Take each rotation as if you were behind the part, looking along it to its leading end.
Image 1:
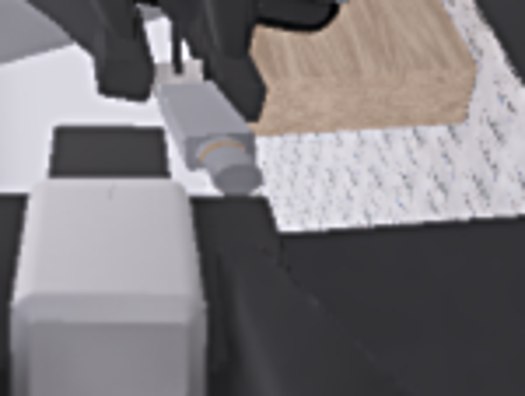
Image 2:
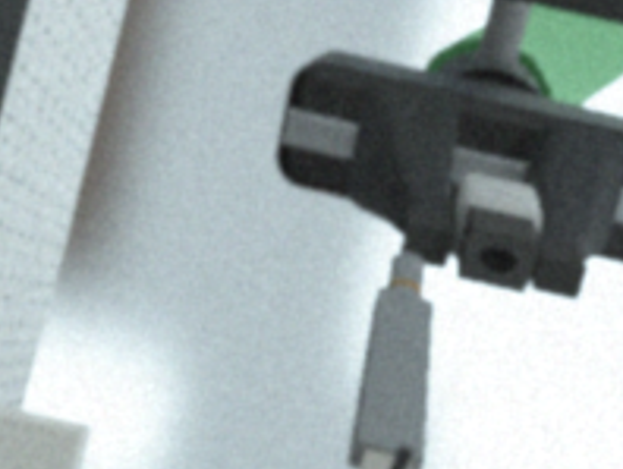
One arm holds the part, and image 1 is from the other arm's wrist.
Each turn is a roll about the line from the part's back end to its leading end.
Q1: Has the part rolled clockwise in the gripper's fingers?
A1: yes

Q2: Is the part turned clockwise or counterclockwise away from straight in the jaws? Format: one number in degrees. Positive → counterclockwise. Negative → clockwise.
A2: -15
